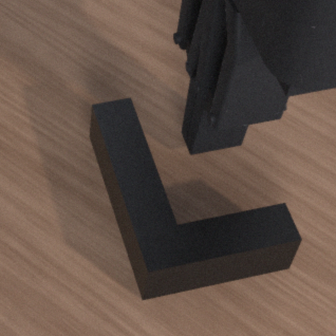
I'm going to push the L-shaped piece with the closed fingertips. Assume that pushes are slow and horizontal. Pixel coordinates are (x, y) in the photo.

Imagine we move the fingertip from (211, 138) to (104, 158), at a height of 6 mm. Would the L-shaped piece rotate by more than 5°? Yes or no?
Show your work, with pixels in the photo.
In the photo, it goes mostly left.
The center of mass is at (170, 212). Projected to the push's height, it's at (168, 219).
The push's line passes above the center of mass.
Pushing left, above the center of mass, turns it counterclockwise.
Answer: Yes
